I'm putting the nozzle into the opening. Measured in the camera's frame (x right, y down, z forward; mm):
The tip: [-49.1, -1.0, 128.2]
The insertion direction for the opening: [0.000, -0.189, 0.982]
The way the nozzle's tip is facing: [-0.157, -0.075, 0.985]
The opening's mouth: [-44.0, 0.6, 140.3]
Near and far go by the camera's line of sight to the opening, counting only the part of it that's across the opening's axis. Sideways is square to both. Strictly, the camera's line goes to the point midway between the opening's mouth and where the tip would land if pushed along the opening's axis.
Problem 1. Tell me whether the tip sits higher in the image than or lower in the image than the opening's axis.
higher

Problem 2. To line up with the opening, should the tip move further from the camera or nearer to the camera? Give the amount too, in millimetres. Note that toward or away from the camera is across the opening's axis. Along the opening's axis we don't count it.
nearer, 2.6 mm

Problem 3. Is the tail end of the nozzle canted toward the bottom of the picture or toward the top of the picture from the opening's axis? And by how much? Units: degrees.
up, 1°

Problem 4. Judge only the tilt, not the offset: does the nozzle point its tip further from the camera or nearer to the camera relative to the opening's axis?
further
